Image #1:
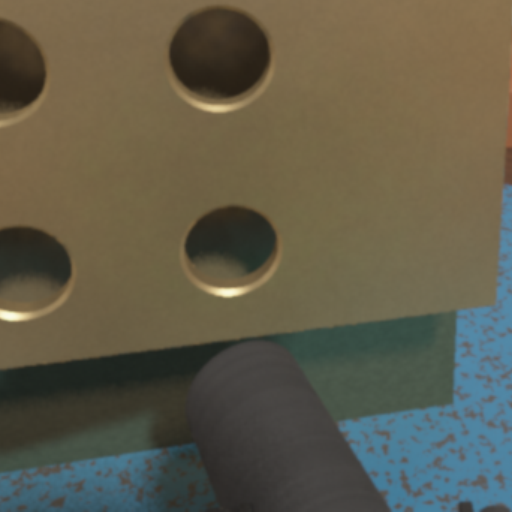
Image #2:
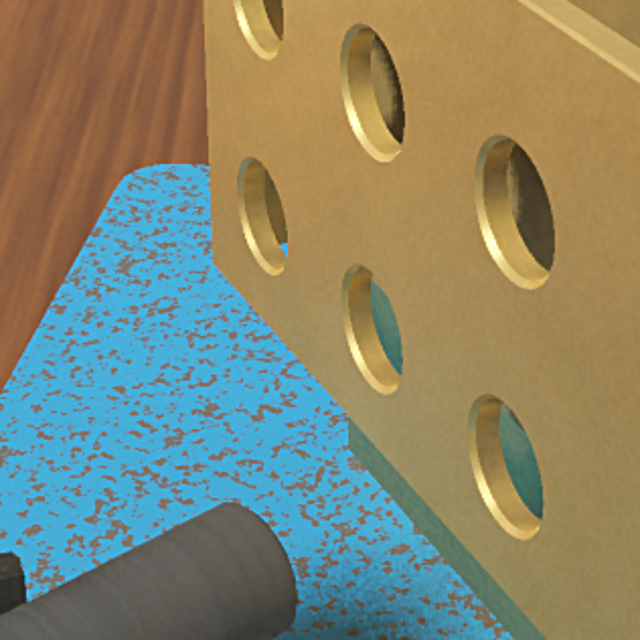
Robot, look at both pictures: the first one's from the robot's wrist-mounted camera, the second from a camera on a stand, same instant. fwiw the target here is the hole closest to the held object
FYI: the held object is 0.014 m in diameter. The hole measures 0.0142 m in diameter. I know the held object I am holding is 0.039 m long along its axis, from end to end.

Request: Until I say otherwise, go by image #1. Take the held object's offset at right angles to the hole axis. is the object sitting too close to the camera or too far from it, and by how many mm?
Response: too far from the camera, 2.5 mm
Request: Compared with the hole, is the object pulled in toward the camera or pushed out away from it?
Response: Pushed out
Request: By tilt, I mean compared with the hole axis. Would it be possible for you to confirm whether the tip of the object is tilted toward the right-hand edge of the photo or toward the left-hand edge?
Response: It is tilted toward the left-hand edge.
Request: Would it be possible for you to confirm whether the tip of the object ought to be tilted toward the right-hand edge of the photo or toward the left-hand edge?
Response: It ought to be tilted toward the right-hand edge.
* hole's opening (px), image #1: [231, 250]
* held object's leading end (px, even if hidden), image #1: [242, 390]
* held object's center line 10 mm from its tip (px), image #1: [271, 447]
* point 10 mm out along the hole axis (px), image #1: [235, 287]
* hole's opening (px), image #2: [504, 466]
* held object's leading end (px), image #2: [256, 565]
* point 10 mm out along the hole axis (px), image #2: [419, 493]
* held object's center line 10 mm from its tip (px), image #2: [174, 609]
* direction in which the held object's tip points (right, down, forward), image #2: [0.73, -0.28, 0.62]
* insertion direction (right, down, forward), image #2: [0.88, -0.20, 0.43]
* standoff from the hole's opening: 28.2 mm
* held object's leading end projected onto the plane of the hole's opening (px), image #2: [502, 485]
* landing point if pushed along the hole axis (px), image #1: [231, 265]
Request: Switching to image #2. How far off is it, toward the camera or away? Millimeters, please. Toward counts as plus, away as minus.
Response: -1.8 mm
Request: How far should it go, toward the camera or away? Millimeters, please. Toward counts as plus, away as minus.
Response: +1.8 mm
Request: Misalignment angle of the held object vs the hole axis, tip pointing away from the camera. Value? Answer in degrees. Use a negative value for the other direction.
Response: 11
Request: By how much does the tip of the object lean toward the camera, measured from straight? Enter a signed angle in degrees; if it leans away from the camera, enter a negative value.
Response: -11°
